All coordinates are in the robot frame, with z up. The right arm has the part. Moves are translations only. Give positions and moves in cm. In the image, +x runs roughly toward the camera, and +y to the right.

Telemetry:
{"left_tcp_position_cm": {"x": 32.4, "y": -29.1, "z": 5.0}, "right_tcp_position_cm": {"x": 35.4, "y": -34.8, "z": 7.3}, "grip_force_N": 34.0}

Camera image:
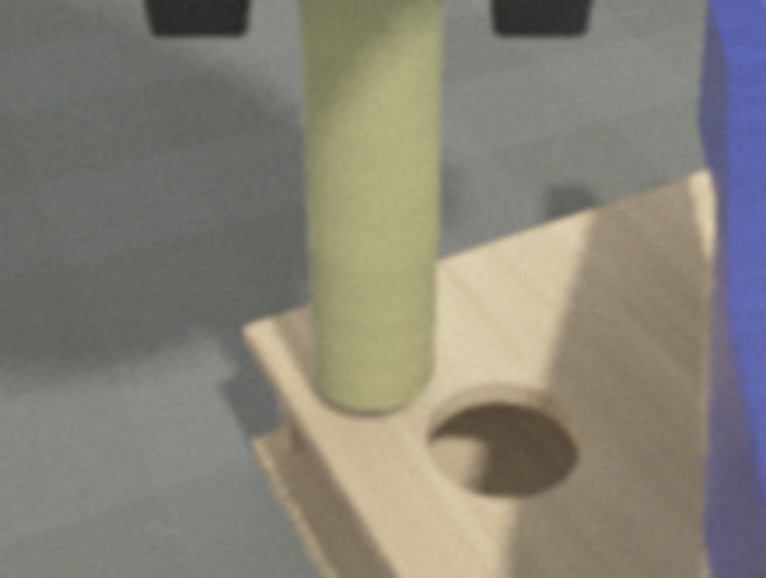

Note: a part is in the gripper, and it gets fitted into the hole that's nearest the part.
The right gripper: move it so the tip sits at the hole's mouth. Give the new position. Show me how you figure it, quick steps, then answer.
Now at {"x": 35.4, "y": -34.8, "z": 7.3}
Move by {"x": 0.9, "y": 1.5, "z": -0.3}
x: 35.4 + 0.9 = 36.3
y: -34.8 + 1.5 = -33.3
z: 7.3 - 0.3 = 7.0
=> {"x": 36.3, "y": -33.3, "z": 7.0}

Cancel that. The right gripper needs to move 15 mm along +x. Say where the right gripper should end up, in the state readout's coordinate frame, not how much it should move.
{"x": 36.9, "y": -34.8, "z": 7.3}

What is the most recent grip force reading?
34.0 N
